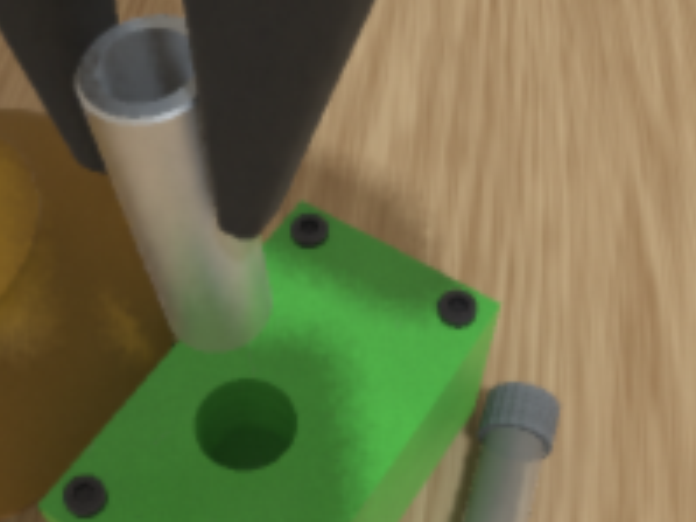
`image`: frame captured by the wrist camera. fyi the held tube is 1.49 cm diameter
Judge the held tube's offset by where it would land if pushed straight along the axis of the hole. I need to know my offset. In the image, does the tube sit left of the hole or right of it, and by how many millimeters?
Left of it, 1 mm
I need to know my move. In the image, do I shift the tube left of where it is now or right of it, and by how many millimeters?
Right of it, 1 mm
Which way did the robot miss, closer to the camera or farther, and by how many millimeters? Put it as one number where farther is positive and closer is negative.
+7 mm
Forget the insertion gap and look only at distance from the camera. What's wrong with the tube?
Too far from the camera.
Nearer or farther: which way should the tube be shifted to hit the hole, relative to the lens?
Nearer
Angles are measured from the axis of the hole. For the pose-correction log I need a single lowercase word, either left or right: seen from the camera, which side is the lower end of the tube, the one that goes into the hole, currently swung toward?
right
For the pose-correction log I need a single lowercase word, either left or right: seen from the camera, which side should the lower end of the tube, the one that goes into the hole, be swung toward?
left
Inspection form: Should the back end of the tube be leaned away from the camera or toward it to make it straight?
The back end should be leaned 4° away from the camera.
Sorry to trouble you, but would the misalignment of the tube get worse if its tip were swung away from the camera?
Yes
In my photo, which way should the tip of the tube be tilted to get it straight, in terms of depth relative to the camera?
Toward the camera
